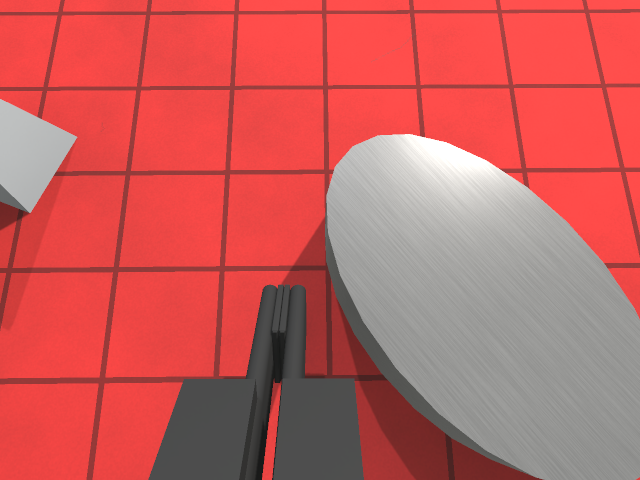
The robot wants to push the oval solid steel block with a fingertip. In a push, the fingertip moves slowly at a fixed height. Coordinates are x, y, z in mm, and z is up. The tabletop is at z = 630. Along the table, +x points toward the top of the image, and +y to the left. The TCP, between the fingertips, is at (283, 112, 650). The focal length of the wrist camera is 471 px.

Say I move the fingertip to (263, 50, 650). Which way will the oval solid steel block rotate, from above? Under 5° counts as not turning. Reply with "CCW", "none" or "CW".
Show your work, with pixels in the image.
The push goes from (285, 308) to (498, 377).
In the image, it goes mostly right.
The center of mass is at (468, 301). Projected to the push's height, it's at (472, 299).
The push's line passes below the center of mass.
Pushing right, below the center of mass, turns it counterclockwise.
Answer: CCW
